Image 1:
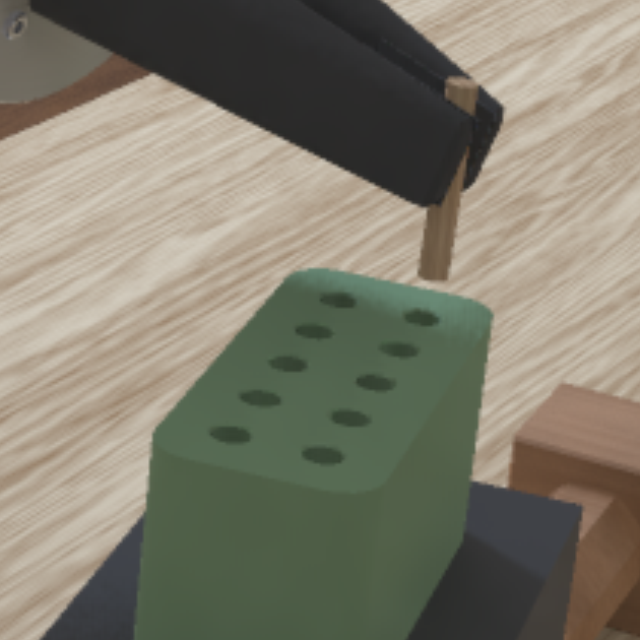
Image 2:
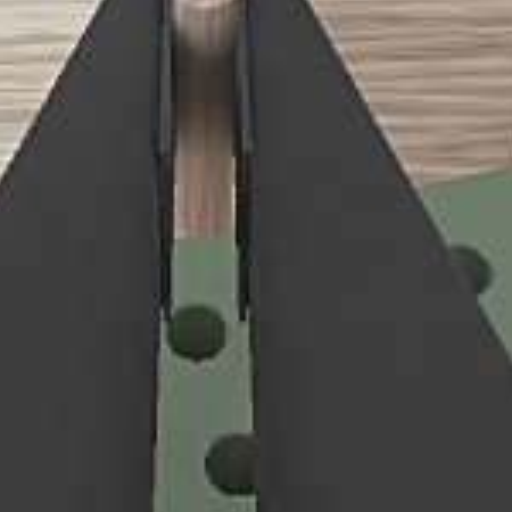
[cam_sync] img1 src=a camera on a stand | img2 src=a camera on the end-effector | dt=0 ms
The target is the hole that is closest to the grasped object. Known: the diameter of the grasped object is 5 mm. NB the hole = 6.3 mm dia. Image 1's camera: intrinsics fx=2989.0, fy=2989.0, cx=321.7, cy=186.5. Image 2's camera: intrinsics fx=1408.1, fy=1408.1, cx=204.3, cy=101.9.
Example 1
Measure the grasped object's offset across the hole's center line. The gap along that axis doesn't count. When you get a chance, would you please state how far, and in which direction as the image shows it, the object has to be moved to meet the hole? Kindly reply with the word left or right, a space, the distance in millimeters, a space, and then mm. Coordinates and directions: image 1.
left 3.9 mm
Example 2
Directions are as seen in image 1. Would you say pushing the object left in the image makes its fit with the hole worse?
No
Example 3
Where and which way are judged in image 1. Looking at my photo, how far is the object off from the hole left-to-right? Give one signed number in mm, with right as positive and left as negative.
+3.9 mm
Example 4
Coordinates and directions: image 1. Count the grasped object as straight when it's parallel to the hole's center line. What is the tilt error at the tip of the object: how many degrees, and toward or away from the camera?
3° toward the camera
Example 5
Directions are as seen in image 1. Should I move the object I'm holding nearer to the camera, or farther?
I should move it farther.
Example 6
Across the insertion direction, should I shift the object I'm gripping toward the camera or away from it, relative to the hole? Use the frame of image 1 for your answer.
I should shift it away from the camera.
